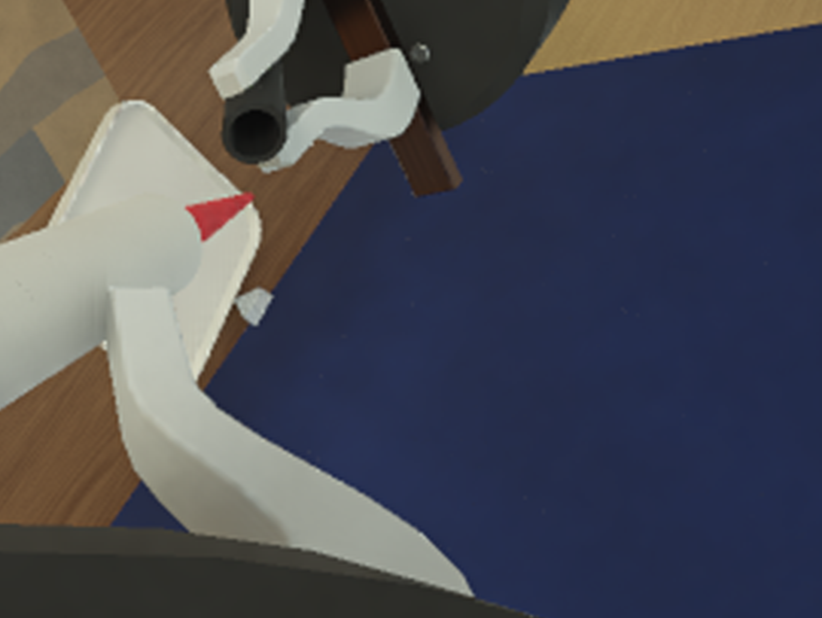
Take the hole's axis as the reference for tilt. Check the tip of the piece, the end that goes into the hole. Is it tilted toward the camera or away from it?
Away from it
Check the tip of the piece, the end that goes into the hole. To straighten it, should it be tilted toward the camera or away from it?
Toward the camera
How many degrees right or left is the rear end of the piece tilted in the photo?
16° left.
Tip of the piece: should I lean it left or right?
Left.
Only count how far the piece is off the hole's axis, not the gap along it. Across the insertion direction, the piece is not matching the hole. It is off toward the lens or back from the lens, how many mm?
Back from the lens, 10.5 mm.
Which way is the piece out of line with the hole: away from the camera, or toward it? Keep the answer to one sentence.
It is out of line away from the camera.
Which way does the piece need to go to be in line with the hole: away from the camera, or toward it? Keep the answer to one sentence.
It needs to go toward the camera.
